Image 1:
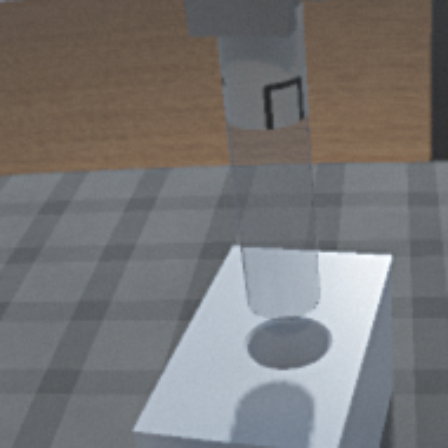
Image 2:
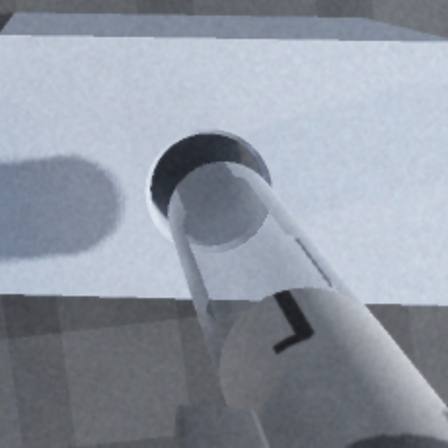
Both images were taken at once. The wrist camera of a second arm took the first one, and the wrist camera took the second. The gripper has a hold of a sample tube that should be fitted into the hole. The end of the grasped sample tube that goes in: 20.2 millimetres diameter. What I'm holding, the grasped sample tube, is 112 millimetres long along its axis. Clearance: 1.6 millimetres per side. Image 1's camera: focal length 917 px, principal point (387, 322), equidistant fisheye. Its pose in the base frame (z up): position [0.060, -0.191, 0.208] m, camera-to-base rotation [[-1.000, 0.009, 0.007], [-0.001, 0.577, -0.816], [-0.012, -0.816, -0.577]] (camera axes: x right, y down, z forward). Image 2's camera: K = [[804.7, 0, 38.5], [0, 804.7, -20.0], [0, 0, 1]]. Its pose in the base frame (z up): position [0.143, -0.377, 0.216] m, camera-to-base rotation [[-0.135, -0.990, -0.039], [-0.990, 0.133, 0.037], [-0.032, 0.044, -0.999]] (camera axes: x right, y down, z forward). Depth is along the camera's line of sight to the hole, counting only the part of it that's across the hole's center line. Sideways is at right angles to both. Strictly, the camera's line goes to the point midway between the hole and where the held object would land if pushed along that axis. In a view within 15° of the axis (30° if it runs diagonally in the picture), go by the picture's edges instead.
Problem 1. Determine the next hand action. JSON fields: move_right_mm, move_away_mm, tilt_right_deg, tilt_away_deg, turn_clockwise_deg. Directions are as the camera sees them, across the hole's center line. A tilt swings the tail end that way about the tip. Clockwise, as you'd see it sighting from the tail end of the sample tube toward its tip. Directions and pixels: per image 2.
{"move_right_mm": 0.0, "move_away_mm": 0.1, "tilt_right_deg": 1, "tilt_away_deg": 1, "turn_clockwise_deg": 0}
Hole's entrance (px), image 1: (288, 341)
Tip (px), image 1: (284, 301)
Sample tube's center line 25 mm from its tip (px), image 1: (276, 221)
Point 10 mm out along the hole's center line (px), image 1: (285, 312)
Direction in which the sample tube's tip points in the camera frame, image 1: [0.02, 0.81, 0.59]
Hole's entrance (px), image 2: (208, 191)
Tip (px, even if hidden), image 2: (222, 214)
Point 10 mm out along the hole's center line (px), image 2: (218, 207)
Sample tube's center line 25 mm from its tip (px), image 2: (251, 268)
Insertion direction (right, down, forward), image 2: [0.03, -0.04, 1.00]
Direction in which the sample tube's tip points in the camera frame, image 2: [0.05, -0.04, 1.00]
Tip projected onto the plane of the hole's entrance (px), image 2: (208, 191)
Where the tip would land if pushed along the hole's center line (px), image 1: (287, 341)
